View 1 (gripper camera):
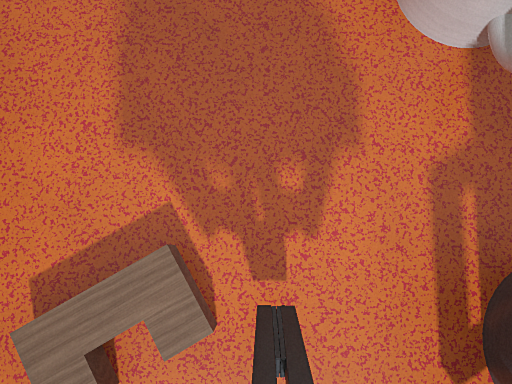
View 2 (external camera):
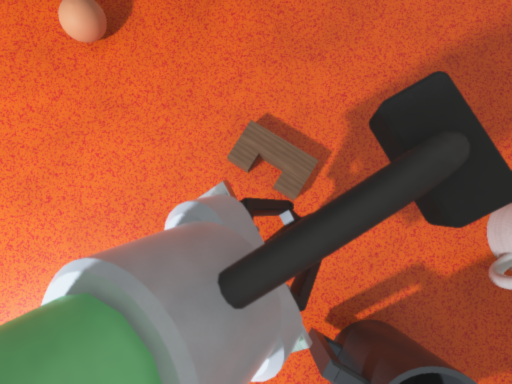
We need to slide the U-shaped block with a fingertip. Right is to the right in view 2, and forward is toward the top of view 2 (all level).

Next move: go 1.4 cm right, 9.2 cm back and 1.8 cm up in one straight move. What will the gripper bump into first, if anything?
The mug
